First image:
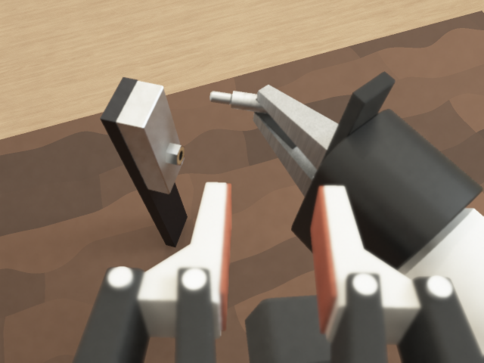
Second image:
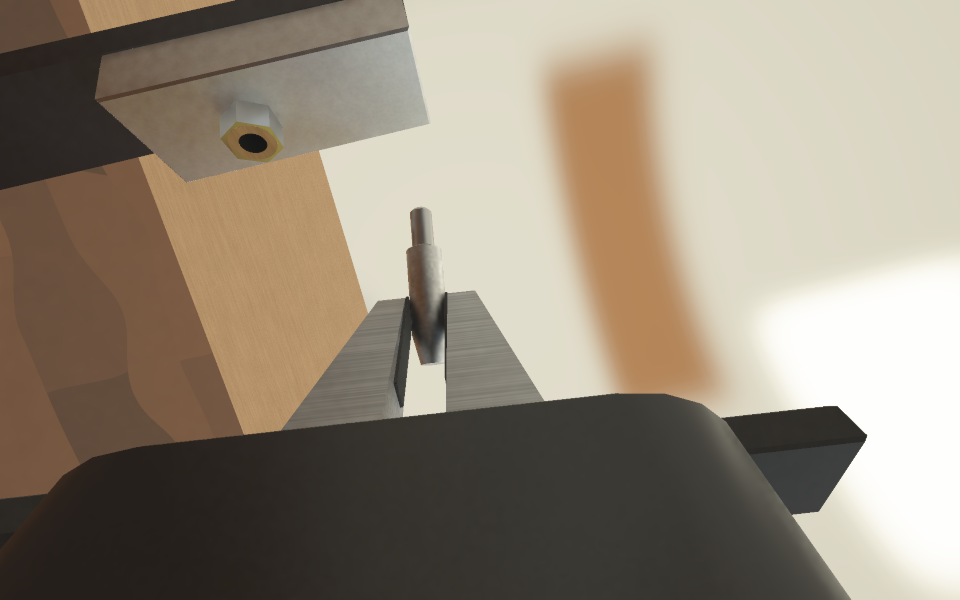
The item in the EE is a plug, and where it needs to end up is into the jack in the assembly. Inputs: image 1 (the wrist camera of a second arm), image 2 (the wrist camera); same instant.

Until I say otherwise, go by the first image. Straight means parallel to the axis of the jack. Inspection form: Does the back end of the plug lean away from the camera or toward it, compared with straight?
The back end leans 12° away from the camera.
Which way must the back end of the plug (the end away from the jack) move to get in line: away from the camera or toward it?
Toward it
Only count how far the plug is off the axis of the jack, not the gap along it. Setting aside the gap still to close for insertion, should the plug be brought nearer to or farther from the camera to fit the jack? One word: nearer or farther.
farther
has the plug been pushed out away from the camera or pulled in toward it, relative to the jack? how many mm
pulled in toward the camera, 16 mm
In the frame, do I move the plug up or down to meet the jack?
down
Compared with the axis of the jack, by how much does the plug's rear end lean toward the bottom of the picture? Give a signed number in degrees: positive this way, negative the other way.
-4
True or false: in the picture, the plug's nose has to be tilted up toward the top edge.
True
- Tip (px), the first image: (210, 96)
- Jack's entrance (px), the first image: (180, 155)
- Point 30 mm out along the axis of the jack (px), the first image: (233, 167)
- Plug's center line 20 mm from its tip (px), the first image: (249, 102)
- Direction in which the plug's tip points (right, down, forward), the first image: [-0.99, -0.14, -0.02]
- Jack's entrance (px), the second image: (253, 143)
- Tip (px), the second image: (420, 210)
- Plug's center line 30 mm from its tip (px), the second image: (429, 326)
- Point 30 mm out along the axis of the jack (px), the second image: (257, 256)
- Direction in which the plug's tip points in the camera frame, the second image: [-0.11, -0.97, 0.23]
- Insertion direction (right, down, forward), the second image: [-0.24, -0.89, 0.39]
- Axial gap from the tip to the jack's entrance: 15 mm
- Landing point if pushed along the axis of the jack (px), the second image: (410, 166)
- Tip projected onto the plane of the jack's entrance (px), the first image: (182, 90)
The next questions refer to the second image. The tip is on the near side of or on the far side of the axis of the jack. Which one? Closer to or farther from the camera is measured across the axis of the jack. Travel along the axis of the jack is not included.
Far side
